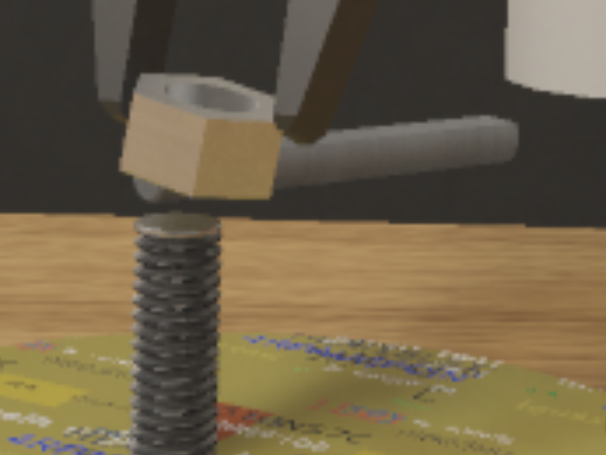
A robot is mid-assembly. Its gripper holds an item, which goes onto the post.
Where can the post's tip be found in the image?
(178, 221)
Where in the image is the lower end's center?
(196, 173)
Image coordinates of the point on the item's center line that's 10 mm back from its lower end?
(211, 98)
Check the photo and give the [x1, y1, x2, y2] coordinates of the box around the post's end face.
[134, 212, 222, 231]
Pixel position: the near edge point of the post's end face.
(178, 231)
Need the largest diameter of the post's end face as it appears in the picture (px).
88 px
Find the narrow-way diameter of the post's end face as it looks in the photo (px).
20 px
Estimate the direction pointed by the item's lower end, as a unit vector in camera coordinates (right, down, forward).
[-0.19, 0.98, 0.11]
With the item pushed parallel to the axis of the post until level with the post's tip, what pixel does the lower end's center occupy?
(195, 233)
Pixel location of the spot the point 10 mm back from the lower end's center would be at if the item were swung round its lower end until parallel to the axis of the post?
(198, 96)
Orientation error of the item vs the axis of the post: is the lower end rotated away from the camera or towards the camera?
Away
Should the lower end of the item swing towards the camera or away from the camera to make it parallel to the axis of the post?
Towards
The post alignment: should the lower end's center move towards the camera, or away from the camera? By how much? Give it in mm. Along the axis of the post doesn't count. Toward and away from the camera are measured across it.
Away, 6 mm
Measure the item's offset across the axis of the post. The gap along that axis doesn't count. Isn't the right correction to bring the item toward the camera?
No
